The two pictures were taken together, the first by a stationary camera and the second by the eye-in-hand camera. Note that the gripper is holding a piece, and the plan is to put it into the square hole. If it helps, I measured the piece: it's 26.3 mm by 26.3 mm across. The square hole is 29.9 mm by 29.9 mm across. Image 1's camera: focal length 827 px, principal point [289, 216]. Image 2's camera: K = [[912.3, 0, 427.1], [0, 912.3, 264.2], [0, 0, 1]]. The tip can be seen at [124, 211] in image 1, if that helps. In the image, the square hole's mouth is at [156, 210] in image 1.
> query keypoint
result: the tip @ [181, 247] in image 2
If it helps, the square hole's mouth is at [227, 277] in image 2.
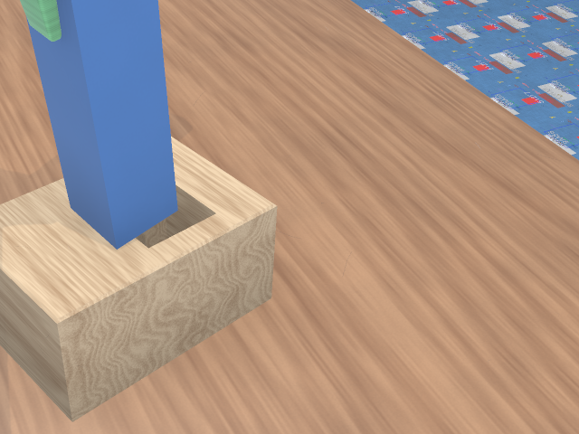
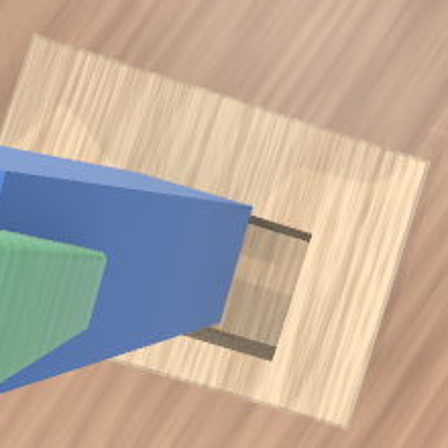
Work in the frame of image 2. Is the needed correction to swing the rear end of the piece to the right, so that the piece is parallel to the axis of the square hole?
Yes

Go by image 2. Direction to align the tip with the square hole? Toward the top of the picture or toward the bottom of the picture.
Down

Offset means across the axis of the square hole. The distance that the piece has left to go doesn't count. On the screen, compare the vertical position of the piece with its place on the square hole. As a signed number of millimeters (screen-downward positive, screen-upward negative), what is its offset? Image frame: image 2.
-6.6 mm

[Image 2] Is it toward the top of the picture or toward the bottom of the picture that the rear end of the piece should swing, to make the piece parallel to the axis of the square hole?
Up

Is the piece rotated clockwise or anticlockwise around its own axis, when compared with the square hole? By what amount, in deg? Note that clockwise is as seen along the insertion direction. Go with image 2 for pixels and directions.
Anticlockwise, 1°

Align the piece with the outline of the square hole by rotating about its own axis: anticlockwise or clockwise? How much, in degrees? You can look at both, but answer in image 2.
Clockwise, 1°
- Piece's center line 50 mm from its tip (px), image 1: [106, 98]
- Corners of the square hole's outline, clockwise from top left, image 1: [97, 207], [164, 176], [216, 213], [148, 248]
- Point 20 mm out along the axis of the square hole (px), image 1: [154, 163]
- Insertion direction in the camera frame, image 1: [-0.06, 0.79, 0.60]
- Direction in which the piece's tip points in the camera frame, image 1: [-0.03, 0.68, 0.73]
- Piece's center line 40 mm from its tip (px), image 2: [106, 249]
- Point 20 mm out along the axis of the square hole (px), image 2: [216, 276]
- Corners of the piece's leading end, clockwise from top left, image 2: [144, 179], [247, 210], [218, 315], [115, 284]
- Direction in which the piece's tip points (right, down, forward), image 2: [0.06, -0.03, 1.00]
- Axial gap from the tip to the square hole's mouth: 3.0 mm
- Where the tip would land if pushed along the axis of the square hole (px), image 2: [183, 248]
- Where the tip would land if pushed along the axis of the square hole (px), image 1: [125, 218]

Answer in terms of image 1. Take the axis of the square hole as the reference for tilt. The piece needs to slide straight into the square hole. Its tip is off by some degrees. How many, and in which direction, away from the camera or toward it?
9 degrees, away from the camera.

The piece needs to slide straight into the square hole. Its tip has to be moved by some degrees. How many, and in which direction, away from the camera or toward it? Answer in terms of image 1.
9 degrees, toward the camera.

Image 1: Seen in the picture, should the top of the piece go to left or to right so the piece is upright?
right

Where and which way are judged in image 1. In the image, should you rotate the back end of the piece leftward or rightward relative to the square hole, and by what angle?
Rightward, 3°
